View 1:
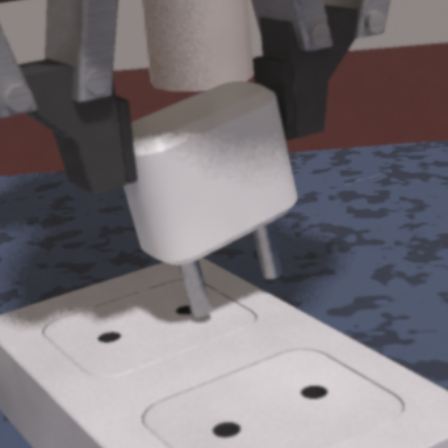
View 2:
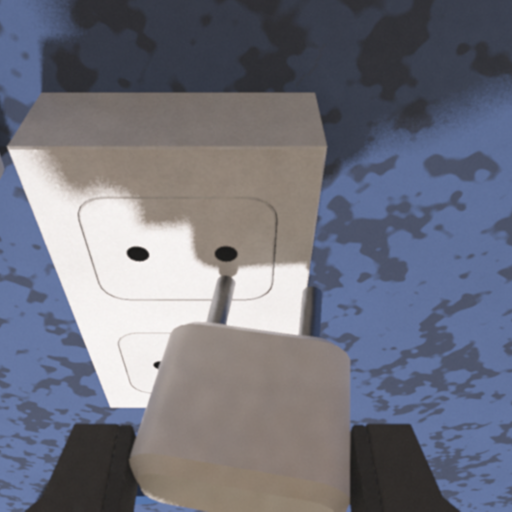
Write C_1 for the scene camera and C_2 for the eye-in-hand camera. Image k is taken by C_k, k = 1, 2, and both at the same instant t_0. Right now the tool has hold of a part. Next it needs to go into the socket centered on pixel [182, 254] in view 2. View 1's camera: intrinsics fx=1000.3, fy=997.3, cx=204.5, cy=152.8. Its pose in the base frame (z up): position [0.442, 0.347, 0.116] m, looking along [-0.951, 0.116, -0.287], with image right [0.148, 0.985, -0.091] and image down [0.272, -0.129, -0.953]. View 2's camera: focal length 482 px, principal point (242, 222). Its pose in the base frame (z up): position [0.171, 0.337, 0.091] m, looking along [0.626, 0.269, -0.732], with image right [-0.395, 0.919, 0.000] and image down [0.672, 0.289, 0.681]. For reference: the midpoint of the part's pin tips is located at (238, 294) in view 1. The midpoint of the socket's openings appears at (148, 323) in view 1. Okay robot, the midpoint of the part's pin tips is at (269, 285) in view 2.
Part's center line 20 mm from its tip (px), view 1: (218, 213)
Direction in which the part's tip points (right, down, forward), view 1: [0.23, 0.90, 0.37]
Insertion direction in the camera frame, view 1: [0.09, 0.95, 0.29]
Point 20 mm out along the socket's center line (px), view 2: (172, 332)
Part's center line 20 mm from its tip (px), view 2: (256, 366)
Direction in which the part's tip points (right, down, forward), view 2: [0.16, -0.67, 0.72]
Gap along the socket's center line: 3 mm
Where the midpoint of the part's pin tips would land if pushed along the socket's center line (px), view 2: (268, 274)
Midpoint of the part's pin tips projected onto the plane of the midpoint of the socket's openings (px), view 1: (239, 307)
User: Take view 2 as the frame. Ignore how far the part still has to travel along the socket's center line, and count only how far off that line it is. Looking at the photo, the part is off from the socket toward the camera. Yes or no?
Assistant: No
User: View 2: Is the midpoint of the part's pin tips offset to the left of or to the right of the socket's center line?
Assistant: Right
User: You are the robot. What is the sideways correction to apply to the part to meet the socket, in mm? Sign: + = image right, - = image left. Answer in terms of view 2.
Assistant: -19 mm
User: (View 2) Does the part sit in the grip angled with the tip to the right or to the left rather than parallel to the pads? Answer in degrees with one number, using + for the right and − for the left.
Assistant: 9.4
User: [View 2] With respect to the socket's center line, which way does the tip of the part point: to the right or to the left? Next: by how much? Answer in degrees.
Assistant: 9.4° right
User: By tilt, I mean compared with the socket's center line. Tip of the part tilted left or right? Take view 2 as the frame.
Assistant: Right
